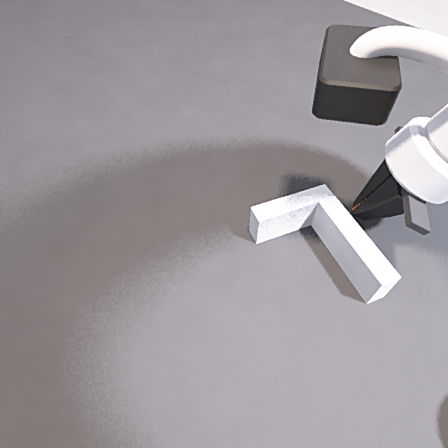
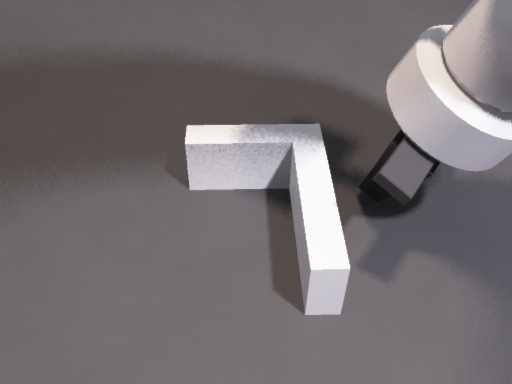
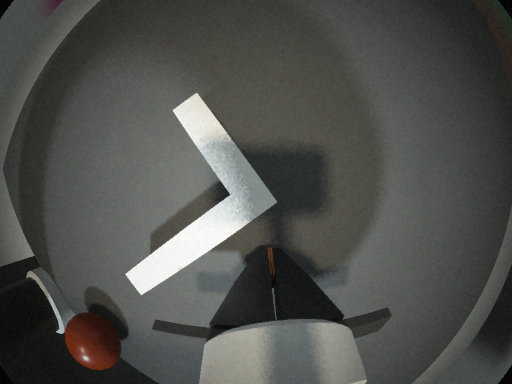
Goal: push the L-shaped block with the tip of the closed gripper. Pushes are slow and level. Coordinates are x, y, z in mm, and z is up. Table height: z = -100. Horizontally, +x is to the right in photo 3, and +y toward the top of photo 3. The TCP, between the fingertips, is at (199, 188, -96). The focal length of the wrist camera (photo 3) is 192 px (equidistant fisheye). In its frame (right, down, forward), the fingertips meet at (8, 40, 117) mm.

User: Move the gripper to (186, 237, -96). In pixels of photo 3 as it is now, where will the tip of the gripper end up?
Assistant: (247, 175)

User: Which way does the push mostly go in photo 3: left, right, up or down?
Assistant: up

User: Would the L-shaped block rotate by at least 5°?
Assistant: Yes.
